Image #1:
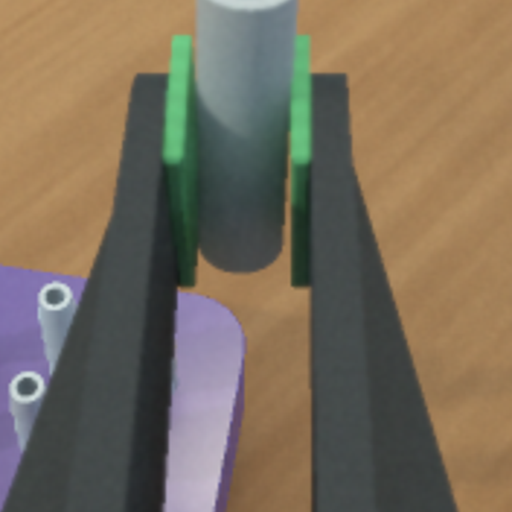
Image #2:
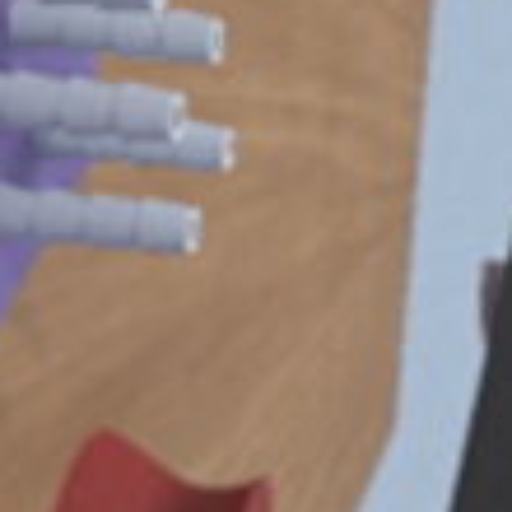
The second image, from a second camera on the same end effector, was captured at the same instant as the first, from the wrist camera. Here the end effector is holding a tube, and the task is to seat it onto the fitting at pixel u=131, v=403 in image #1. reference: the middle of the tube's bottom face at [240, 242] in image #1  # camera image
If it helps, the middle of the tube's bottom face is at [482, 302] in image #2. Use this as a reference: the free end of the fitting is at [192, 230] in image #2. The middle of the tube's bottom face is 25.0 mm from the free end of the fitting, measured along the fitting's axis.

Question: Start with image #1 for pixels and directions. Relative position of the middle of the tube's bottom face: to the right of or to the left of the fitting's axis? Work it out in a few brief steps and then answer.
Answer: Leading end at [240, 242], fitting at [131, 403]
Gap along the axis ≈ 25.0 mm
Pushed straight on, it lands at [238, 370]
Its miss has a component of 108.6 px right
Scale that way ≈ 8.97 px/mm
Offset = 108.6 / 8.97 = 12.1 mm
=> Right
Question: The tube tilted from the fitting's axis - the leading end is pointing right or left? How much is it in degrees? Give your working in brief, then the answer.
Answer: Leading end at [240, 242]
20 mm back along its center line: [244, 88]
If it were straight, that would be at [241, 109]
The difference has a component of 5.0 px right
At about 11.4 px/mm, that's 5.0 / 11.4 = 0.4 mm
Its tail end leans asin(0.4 / 20) = 1° that way, so its leading end points left
=> Left, 1°
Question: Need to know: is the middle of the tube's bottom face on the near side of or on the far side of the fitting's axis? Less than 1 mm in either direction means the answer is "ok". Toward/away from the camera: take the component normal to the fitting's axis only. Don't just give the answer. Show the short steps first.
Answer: Image #1: leading end at [240, 242], fitting at [131, 403]
Image #2: leading end at [482, 302], fitting at [192, 230]
Let g be the gap along the axis, d the offset away from image #1's camera, and s the offset to the right in image #1
s ≈ 12.1 mm
In image #1 it looks 13.6 mm out along the axis: 0.47 g + 0.88 d - 0.08 s = 13.6
In image #2 it looks 27.2 mm out along the axis: 0.96 g + 0.15 d + 0.22 s = 27.2
Solving: g = 25.1 mm, d = 3.2 mm
=> Far side
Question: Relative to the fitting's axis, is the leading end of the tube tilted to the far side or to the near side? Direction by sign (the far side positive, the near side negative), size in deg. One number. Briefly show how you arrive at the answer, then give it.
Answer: If it were straight, the tube would be seen about 35° from end-on
It's seen about 42° from end-on
Its tail end leans 42 - 35 = 7° to the far side, so its leading end points to the near side
=> -7
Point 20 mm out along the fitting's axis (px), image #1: [120, 305]
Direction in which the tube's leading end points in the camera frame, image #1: [-0.03, 0.76, 0.65]
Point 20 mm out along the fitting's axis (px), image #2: [425, 253]
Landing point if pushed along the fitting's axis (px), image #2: [222, 278]
